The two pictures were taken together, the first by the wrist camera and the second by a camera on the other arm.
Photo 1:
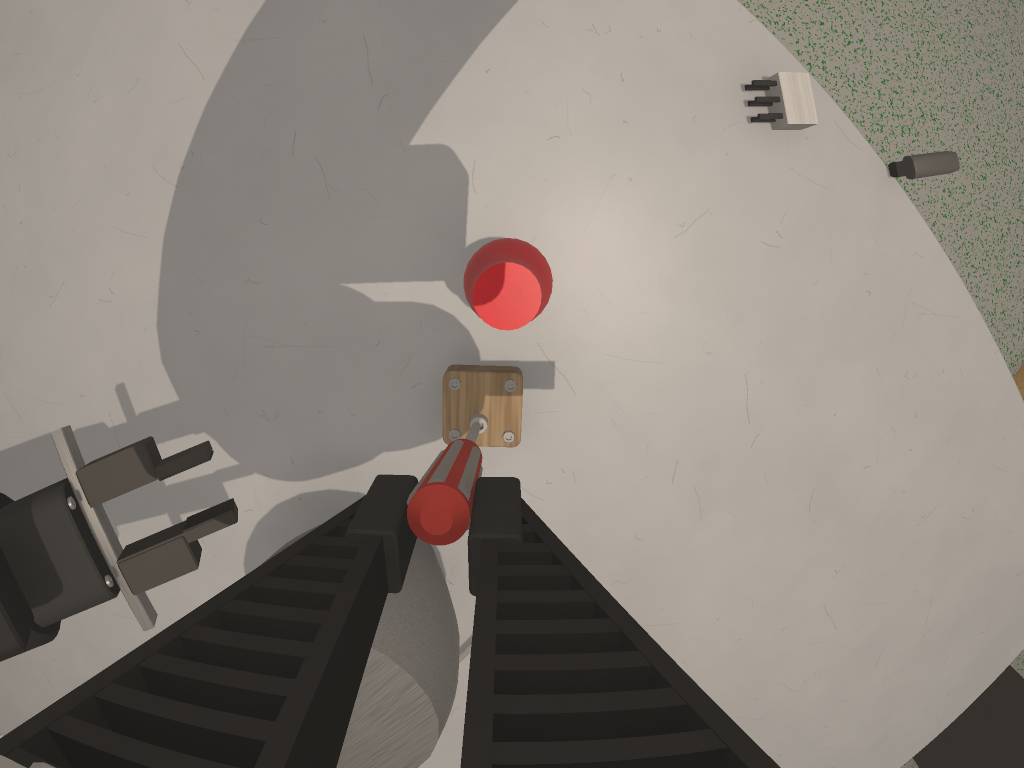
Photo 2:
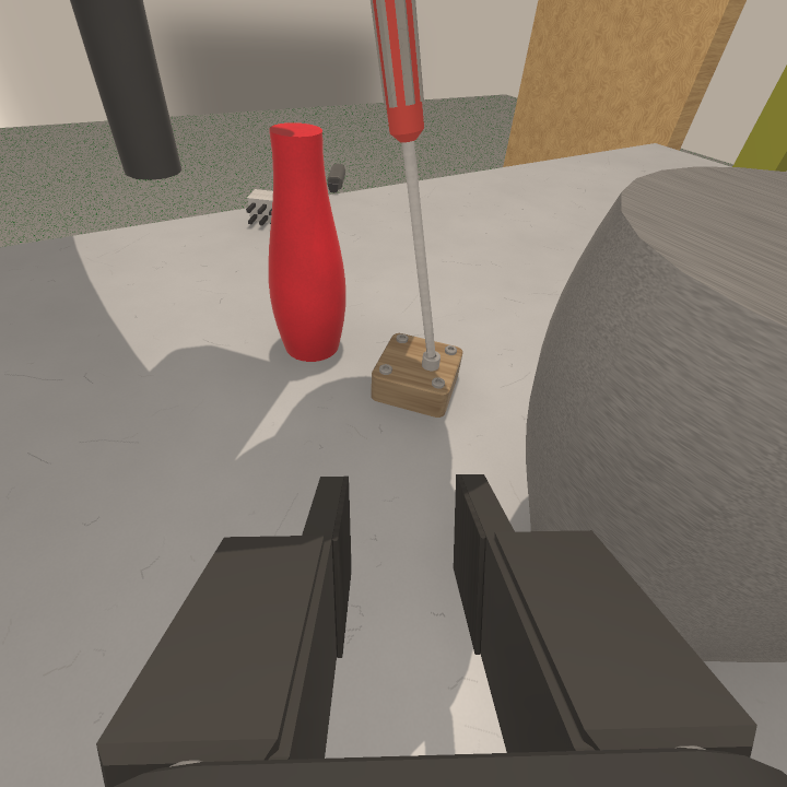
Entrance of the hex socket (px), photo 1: [478, 426]
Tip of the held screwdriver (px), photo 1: [476, 426]
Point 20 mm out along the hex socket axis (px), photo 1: [476, 441]
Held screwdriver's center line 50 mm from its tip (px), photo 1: [469, 441]
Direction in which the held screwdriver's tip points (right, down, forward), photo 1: [-0.03, -0.04, 1.00]
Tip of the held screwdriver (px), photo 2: [431, 355]
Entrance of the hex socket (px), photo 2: [431, 355]
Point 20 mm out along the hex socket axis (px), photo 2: [437, 315]
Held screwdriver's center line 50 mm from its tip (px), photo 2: [418, 241]
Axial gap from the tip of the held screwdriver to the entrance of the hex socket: 0.5 mm
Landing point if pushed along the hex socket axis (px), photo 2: [431, 356]
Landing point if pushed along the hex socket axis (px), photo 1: [476, 425]
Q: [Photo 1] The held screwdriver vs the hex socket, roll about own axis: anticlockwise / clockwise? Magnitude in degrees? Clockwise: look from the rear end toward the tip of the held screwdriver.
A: Unclear from this view: probably between 18 deg clockwise and 10 deg anticlockwise. I'd look again from closer, or from another side.
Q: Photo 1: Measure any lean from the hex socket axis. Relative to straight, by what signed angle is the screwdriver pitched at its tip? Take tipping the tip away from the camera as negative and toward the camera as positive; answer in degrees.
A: -12°
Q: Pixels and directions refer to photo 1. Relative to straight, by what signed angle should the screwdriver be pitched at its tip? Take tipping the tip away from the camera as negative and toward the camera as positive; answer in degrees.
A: +12°
